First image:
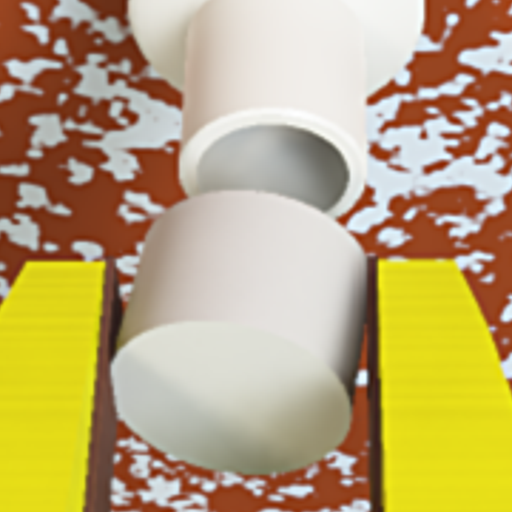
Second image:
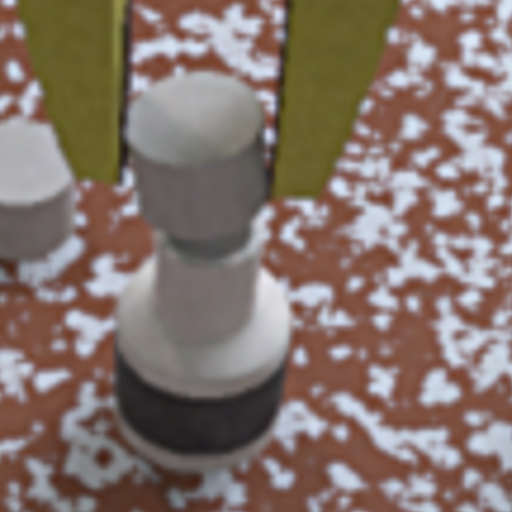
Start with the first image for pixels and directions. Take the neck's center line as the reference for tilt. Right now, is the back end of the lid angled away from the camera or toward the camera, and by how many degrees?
Toward the camera, 2.7 degrees
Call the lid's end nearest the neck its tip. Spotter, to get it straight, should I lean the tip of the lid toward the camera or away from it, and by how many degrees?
Toward the camera, 2.7°
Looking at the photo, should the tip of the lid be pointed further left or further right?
It should be pointed further left.
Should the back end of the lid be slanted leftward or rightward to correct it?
It should be slanted rightward.
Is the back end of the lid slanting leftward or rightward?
It slants leftward.
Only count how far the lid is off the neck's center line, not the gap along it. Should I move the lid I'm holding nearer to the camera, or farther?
I should move it nearer.
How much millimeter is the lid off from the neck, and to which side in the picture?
1.1 mm to the left
